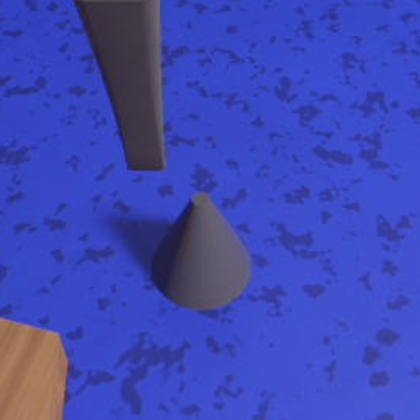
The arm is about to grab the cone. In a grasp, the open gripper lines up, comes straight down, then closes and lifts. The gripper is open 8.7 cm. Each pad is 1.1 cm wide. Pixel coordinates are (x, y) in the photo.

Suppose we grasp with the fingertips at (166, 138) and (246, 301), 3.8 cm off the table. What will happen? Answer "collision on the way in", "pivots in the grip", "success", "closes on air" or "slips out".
success
